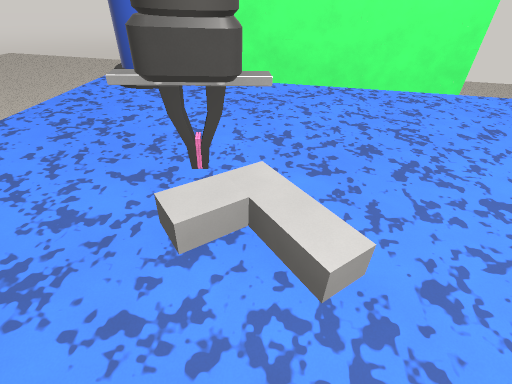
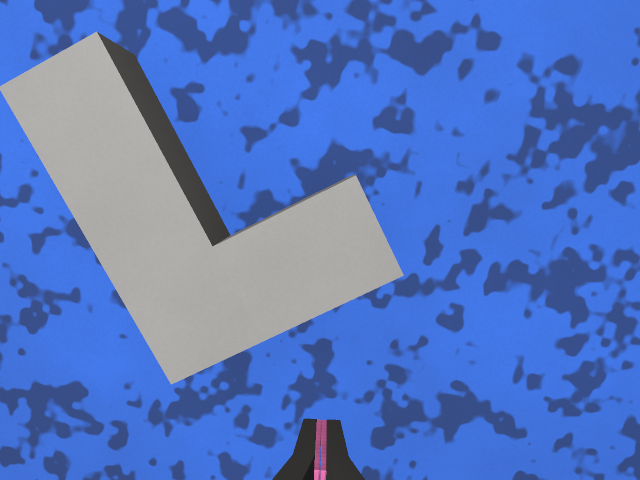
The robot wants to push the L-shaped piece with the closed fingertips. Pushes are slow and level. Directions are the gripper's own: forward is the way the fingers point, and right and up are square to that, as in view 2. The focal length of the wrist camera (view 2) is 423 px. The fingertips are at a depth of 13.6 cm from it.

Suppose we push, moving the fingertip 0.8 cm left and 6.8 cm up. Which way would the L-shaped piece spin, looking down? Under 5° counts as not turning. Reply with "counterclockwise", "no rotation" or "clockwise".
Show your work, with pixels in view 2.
The push goes from (321, 434) to (302, 224).
In view 2, it goes mostly up.
The center of mass is at (203, 227). Projected to the push's height, it's at (208, 225).
The push's line passes right of the center of mass.
Pushing up, right of the center of mass, turns it counterclockwise.
Answer: counterclockwise
